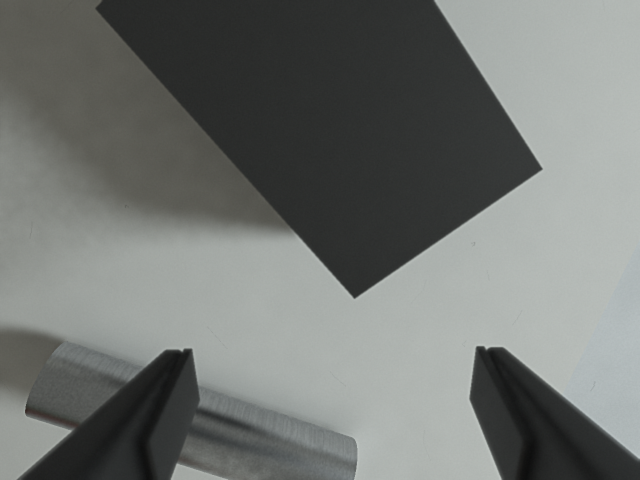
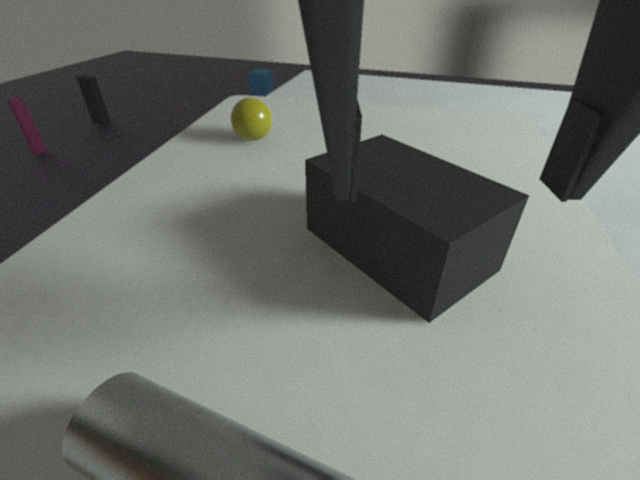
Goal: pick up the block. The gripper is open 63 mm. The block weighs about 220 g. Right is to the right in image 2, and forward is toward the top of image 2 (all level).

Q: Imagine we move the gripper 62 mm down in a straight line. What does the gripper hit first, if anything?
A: Nothing
